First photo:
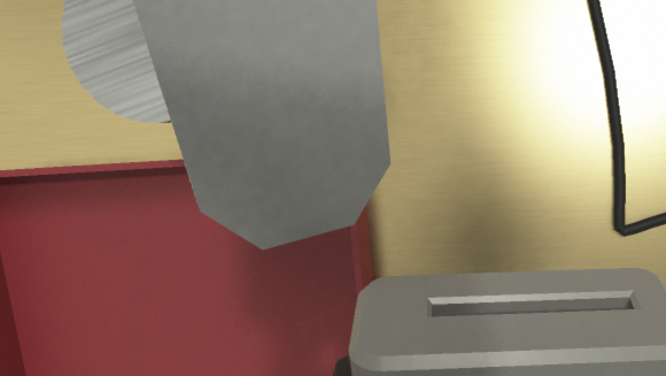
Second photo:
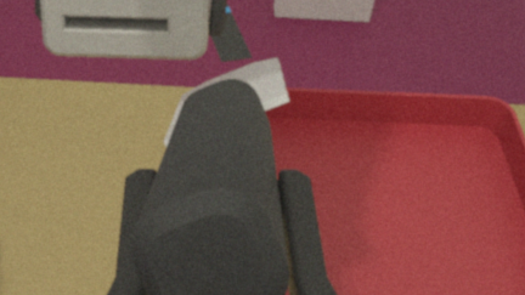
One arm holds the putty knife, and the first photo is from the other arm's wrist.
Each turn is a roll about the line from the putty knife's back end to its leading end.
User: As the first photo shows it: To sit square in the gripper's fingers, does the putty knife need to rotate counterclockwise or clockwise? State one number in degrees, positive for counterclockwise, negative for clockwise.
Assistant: -23
